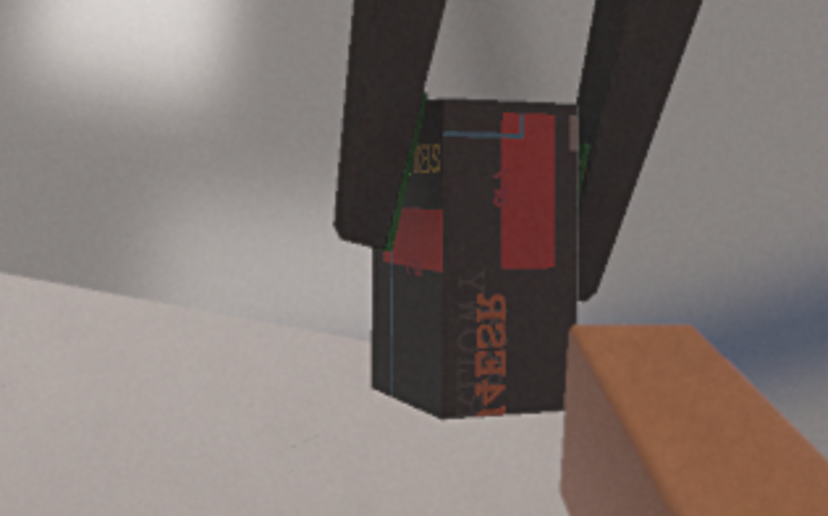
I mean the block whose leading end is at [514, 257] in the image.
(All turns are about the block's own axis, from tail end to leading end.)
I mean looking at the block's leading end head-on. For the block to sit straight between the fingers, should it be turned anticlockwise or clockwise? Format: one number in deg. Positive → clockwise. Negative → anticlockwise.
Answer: 14
